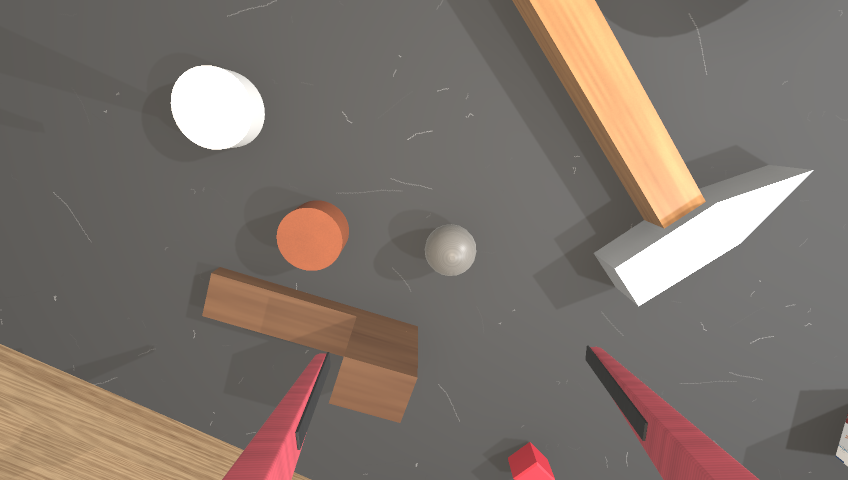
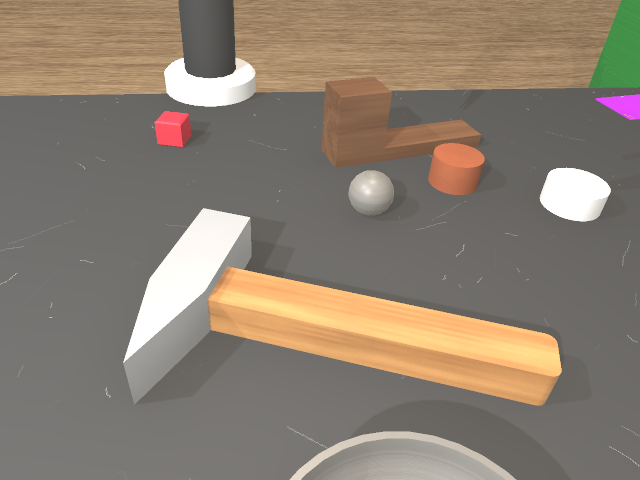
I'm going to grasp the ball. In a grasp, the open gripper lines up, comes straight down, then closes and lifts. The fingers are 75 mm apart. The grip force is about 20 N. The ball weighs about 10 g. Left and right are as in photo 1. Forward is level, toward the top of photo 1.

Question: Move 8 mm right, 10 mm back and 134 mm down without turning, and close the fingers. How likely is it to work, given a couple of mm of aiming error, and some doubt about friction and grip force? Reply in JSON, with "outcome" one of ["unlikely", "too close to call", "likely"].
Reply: {"outcome": "likely"}
